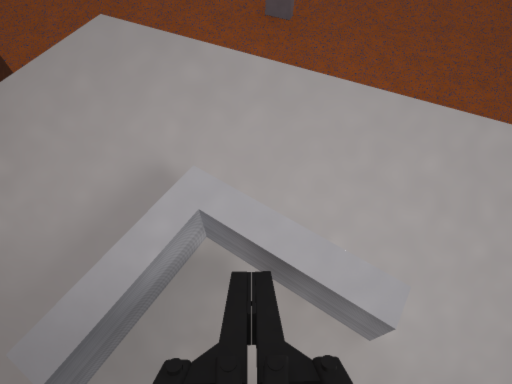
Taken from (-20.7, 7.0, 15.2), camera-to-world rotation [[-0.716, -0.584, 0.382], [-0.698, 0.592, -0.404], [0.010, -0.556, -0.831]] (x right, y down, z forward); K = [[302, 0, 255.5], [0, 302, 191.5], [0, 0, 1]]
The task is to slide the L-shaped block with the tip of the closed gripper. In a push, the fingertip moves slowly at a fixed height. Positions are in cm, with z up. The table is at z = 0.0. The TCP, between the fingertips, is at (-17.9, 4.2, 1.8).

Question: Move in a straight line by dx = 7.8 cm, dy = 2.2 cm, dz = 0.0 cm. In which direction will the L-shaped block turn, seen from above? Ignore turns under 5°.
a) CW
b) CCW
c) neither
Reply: c

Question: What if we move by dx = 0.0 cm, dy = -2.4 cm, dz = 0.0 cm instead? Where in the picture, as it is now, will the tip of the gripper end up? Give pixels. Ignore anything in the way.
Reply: (286, 249)
